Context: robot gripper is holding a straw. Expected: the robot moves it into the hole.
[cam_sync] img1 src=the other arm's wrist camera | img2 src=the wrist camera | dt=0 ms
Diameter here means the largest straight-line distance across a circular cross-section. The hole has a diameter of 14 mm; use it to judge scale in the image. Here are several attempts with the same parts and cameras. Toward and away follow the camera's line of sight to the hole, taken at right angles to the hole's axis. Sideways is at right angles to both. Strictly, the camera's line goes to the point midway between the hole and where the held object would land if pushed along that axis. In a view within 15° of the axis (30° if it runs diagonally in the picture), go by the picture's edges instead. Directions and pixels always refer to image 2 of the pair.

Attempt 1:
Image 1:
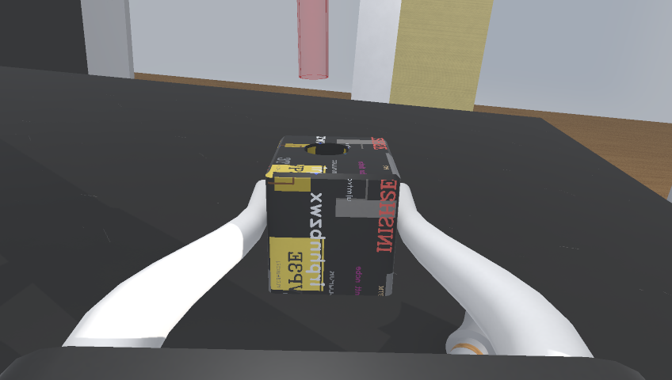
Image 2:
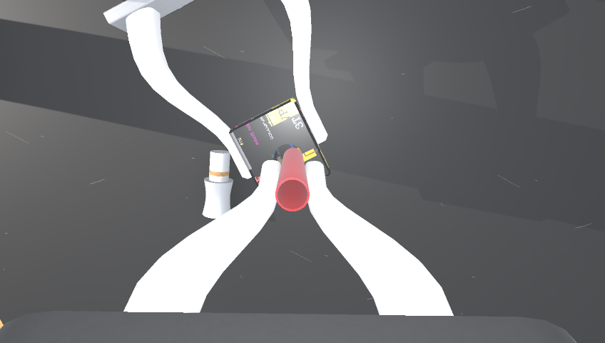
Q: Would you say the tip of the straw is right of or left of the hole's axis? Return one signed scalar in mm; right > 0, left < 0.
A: 2.5
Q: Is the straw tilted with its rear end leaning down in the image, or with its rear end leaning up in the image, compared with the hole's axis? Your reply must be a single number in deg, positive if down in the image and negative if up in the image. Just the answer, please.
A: -2.2
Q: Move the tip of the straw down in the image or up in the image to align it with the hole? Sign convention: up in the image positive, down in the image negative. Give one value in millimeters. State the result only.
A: -3.8
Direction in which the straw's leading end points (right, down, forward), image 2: [-0.02, -0.15, 0.99]

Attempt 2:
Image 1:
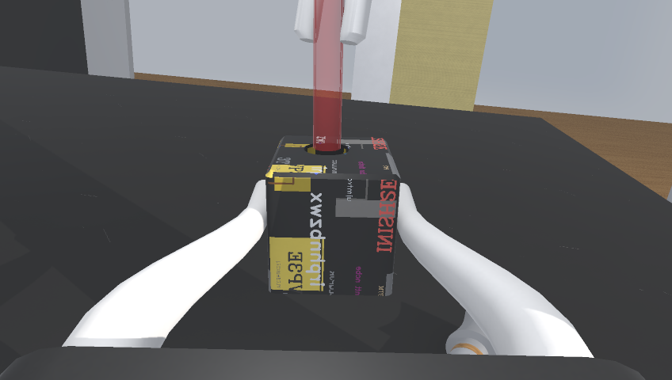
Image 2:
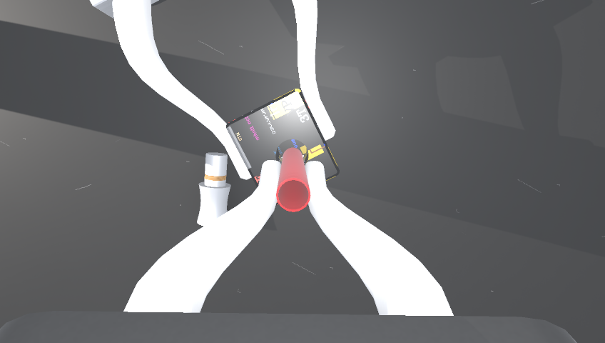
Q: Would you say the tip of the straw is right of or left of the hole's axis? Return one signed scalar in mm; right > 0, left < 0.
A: 0.2
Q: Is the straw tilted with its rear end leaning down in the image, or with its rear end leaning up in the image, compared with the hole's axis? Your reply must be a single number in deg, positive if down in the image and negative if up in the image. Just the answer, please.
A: 0.1
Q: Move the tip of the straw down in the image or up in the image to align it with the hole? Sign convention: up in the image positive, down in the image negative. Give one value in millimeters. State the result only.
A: 0.7
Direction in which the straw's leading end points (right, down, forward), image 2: [-0.02, -0.15, 0.99]

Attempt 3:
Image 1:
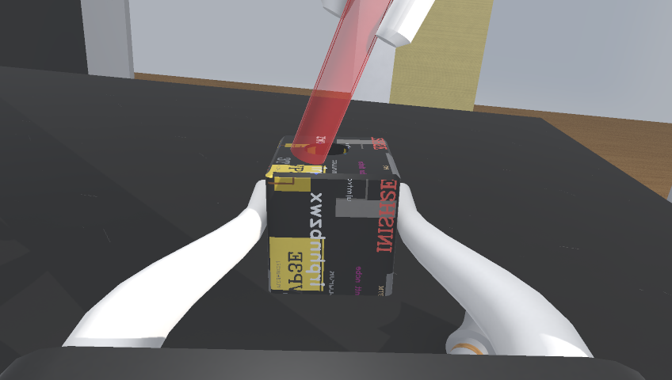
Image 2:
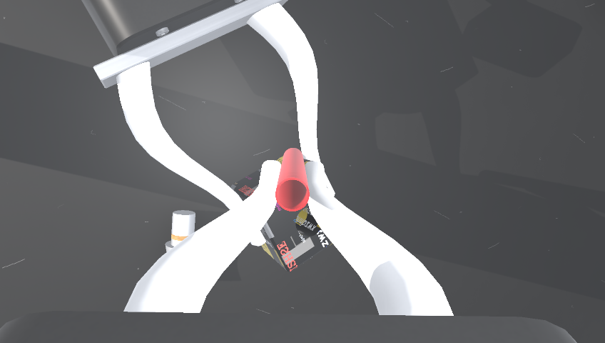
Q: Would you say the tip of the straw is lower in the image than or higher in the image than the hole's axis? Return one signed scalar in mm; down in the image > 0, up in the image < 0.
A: -23.5
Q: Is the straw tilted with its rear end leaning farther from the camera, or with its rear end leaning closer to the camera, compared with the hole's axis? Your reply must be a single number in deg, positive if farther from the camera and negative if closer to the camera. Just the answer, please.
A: -20.0
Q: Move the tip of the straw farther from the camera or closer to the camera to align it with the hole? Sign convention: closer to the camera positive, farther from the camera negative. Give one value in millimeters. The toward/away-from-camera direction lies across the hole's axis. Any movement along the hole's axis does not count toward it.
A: -22.9
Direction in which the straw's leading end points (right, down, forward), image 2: [-0.02, -0.15, 0.99]

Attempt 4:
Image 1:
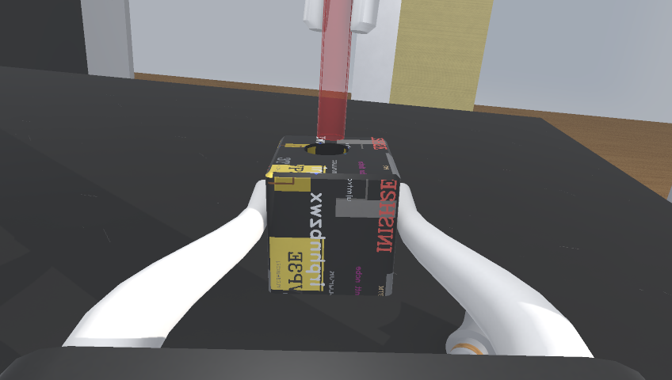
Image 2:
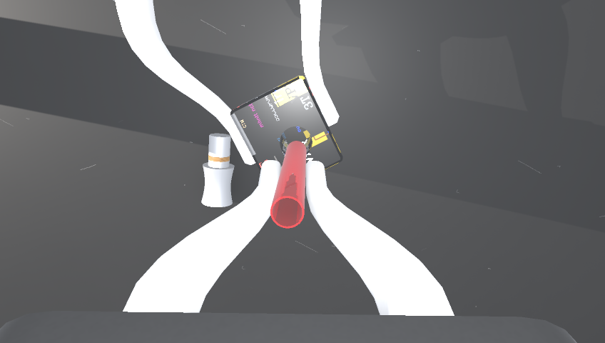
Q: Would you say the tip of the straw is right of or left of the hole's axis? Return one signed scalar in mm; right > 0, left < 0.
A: 0.2
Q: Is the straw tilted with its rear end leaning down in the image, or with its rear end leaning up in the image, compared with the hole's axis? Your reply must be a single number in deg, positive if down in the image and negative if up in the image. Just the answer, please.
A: 1.2
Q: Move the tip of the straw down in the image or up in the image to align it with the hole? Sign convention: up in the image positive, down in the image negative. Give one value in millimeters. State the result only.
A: 2.9
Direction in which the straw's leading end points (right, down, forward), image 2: [0.02, -0.24, 0.97]

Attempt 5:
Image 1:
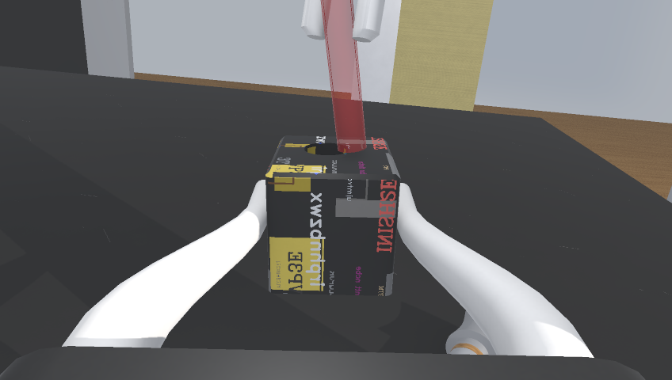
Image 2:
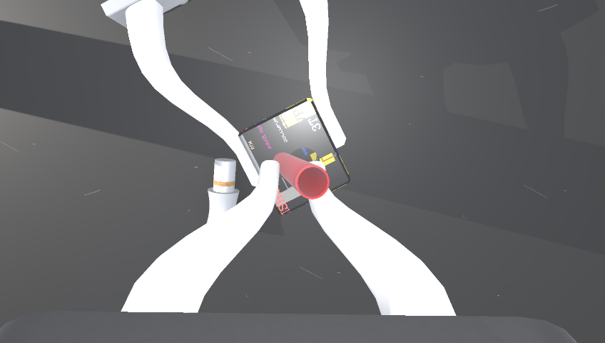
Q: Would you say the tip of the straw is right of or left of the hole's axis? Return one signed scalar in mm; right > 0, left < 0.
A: -9.0
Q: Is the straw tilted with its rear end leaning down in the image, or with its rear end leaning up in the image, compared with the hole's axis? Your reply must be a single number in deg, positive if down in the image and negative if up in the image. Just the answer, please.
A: -3.6
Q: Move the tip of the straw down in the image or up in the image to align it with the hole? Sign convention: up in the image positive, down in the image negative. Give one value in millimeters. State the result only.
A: -1.0
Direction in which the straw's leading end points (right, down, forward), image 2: [-0.14, -0.08, 0.99]
